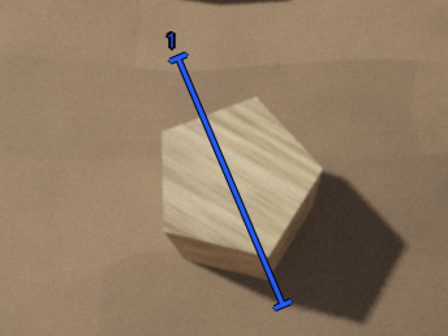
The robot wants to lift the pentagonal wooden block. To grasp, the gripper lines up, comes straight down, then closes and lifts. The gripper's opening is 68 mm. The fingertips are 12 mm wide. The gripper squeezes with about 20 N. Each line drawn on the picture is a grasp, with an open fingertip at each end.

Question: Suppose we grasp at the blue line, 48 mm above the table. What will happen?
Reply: The fingers miss it, and close on air.
